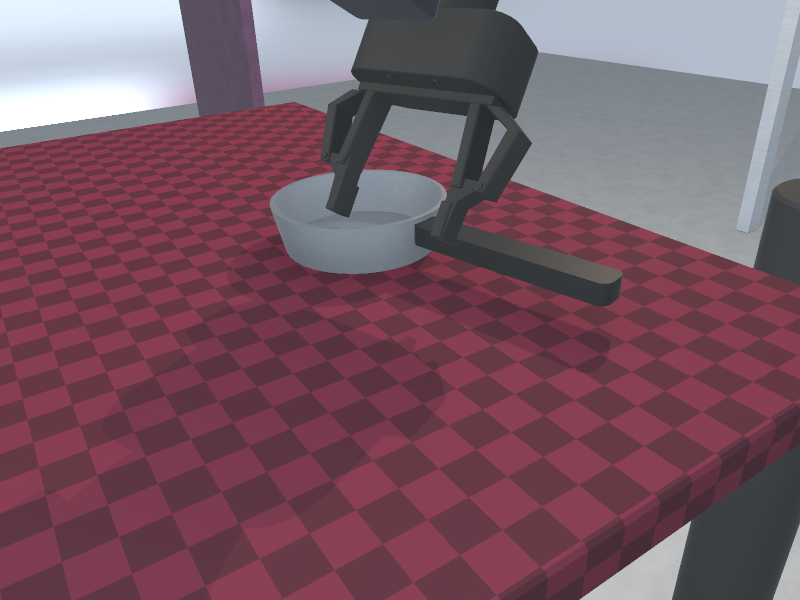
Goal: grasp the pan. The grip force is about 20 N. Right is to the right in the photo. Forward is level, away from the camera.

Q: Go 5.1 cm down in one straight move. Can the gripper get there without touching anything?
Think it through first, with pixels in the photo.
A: Path of the gripper's tip: (386, 225) to (390, 297)
Height above the table: 4.3 cm to -0.7 cm
After 1.2 cm, a finger hits the pan at (335, 227).
Answer: No.
